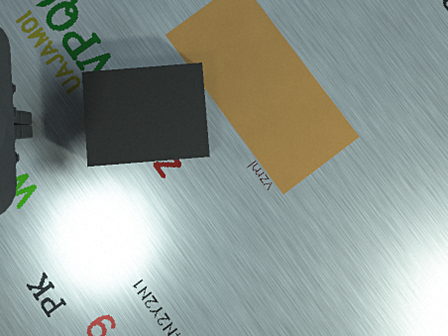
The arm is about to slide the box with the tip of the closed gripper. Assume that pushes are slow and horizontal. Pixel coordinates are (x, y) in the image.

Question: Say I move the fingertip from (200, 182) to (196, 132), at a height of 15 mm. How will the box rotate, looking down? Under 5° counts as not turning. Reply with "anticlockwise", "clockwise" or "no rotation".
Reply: anticlockwise
